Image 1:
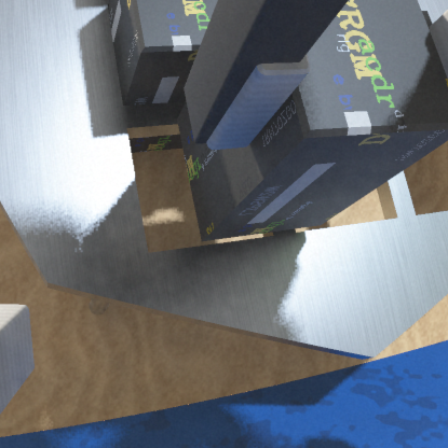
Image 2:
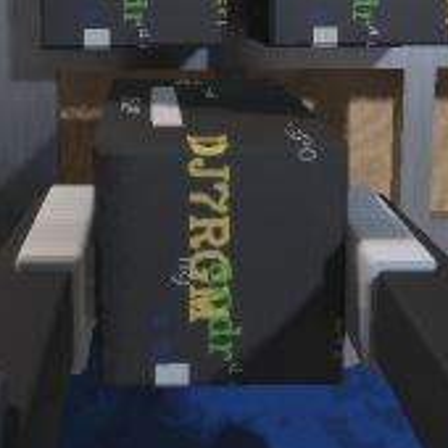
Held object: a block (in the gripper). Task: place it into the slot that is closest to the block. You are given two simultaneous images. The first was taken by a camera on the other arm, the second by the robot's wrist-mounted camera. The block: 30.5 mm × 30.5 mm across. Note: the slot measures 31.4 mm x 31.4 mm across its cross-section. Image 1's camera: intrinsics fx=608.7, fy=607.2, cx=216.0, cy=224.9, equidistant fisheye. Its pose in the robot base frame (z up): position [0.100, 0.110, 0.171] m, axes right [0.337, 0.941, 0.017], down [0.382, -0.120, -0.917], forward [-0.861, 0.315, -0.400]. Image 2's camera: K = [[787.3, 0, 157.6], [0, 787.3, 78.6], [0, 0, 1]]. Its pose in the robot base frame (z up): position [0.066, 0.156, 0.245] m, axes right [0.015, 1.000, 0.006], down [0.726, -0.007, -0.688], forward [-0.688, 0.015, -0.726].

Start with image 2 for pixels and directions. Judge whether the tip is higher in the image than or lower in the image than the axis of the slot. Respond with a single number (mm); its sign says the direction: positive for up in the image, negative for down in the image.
-0.6
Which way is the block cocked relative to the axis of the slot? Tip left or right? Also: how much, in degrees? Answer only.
0.2 deg right
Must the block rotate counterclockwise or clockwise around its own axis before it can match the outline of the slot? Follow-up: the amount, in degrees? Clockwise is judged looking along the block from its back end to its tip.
0.0 deg
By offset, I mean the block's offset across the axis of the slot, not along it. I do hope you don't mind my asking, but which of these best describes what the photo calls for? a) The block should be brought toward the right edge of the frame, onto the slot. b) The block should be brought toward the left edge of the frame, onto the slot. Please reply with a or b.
b
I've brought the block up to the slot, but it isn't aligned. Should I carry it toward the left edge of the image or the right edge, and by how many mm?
The left edge, 11.0 mm
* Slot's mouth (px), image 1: [200, 181]
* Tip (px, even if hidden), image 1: [248, 173]
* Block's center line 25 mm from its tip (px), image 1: [287, 131]
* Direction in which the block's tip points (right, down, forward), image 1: [-0.27, 0.28, 0.92]
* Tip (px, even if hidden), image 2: [192, 156]
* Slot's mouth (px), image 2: [136, 148]
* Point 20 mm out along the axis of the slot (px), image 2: [135, 174]
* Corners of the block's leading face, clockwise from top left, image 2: [117, 83], [267, 82], [265, 226], [119, 228]
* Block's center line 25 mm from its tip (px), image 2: [201, 191]
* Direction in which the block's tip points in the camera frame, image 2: [-0.01, -0.13, 0.99]
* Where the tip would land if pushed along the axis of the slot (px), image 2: [191, 151]
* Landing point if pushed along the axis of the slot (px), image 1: [242, 179]
